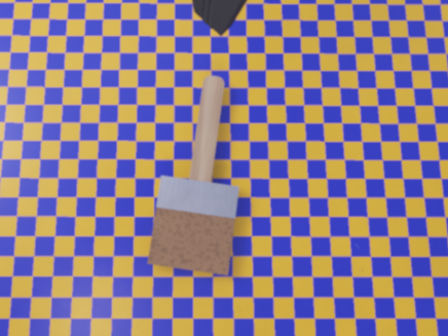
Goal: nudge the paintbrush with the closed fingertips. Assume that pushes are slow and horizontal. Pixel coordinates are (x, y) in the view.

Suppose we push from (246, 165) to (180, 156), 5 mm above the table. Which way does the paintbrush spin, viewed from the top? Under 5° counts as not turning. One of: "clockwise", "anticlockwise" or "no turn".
anticlockwise

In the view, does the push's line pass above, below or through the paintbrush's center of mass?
Above it

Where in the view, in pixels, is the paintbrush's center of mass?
(198, 193)

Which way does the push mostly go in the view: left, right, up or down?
left
